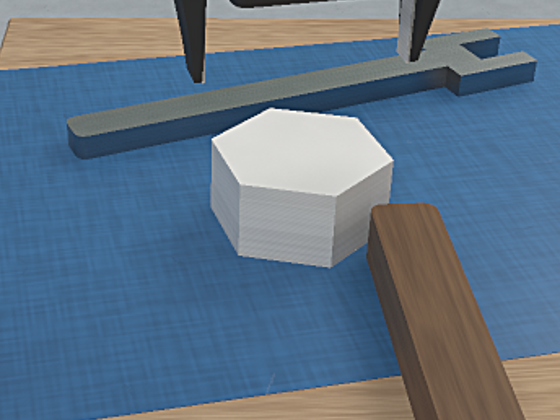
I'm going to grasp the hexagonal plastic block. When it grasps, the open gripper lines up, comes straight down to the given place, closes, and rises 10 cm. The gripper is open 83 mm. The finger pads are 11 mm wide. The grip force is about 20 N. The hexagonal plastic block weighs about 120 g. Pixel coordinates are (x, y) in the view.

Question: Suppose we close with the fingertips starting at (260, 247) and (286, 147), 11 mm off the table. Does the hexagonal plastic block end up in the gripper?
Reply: Yes.
